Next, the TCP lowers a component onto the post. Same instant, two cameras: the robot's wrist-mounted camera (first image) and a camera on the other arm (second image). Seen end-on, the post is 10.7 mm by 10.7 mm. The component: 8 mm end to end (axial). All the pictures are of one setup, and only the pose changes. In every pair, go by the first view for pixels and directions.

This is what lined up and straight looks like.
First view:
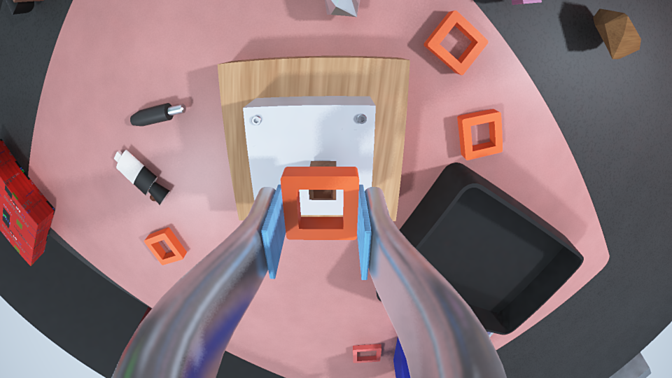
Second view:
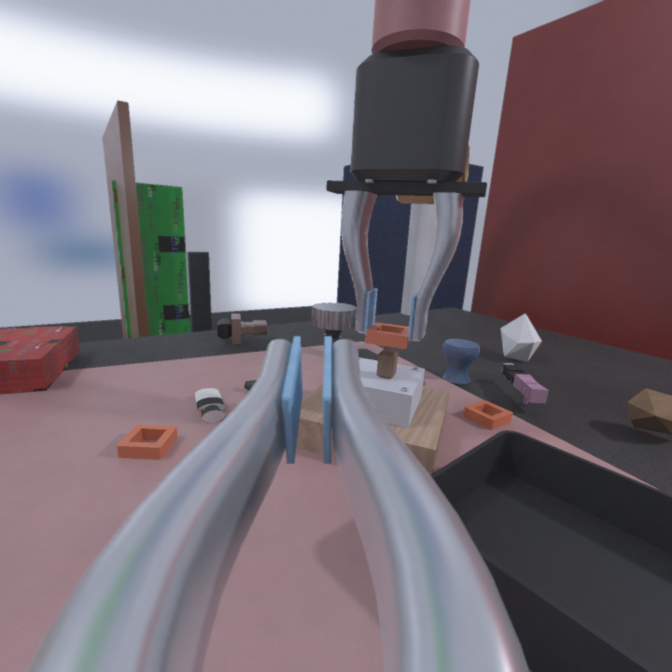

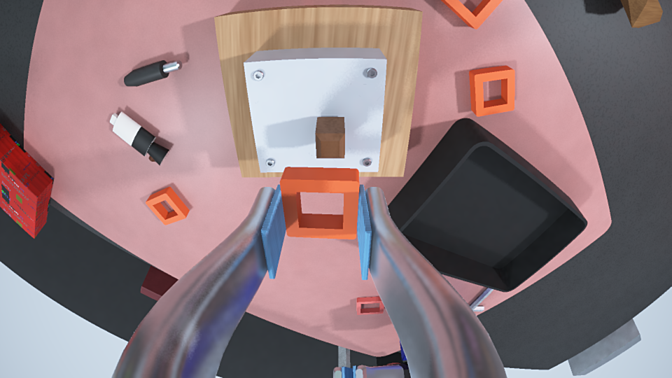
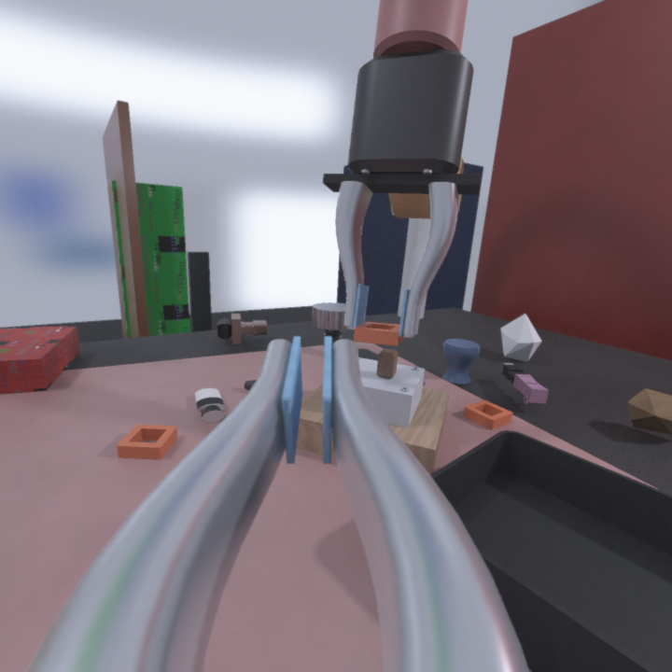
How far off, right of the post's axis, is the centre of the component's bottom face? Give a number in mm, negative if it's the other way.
-2.2

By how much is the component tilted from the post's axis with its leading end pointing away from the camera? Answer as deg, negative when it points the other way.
3

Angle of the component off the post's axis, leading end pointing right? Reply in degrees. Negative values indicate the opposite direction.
3

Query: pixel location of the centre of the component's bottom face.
(322, 197)

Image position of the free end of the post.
(330, 149)

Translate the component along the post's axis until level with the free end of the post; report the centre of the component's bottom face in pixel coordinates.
(323, 180)

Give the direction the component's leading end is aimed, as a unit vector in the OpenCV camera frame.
[0.05, -0.58, 0.82]

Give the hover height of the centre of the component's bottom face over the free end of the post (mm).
10.2 mm
